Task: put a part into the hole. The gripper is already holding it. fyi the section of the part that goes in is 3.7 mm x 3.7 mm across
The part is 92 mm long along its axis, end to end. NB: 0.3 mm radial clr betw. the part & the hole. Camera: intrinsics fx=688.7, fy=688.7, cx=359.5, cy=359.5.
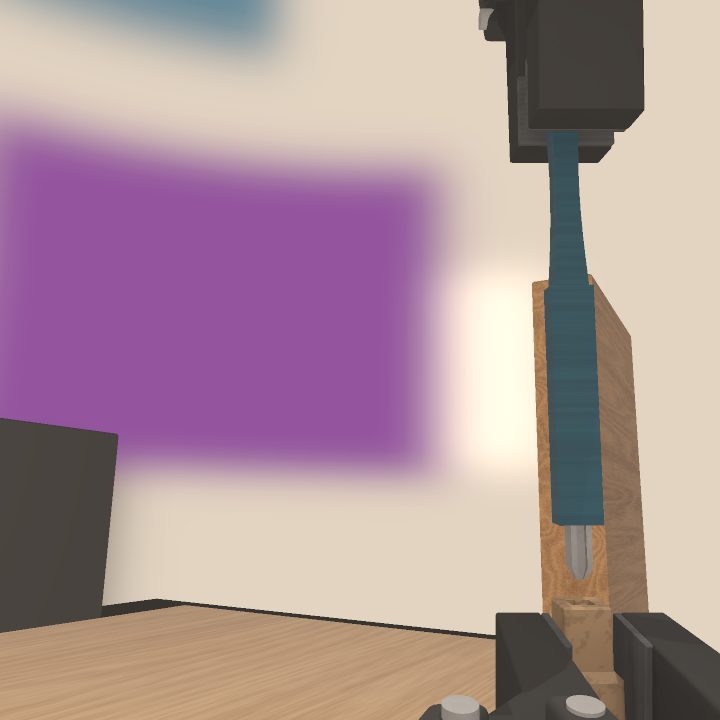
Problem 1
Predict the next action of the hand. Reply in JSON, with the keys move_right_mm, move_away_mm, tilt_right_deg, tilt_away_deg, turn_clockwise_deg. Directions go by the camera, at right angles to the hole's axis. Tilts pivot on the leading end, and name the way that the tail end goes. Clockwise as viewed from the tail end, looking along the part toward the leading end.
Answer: {"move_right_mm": -0.1, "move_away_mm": 0.0, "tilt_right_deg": 0, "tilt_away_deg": 0, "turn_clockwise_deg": 0}

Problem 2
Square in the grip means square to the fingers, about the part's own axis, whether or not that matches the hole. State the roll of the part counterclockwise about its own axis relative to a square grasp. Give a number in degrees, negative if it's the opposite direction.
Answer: 0

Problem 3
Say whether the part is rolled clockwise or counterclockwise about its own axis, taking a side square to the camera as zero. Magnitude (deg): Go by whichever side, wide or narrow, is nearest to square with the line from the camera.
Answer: Counterclockwise, 17°

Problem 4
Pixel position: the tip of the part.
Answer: (579, 578)

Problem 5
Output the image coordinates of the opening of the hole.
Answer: (580, 601)

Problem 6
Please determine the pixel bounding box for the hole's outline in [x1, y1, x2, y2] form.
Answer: [565, 599, 595, 604]

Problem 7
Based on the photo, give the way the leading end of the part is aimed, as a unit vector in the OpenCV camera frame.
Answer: [0.01, 0.99, -0.11]

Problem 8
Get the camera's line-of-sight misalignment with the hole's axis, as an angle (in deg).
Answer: 78°

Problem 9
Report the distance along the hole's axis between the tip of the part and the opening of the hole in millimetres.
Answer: 4 mm

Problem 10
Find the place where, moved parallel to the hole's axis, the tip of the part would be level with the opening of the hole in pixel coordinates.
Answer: (580, 601)
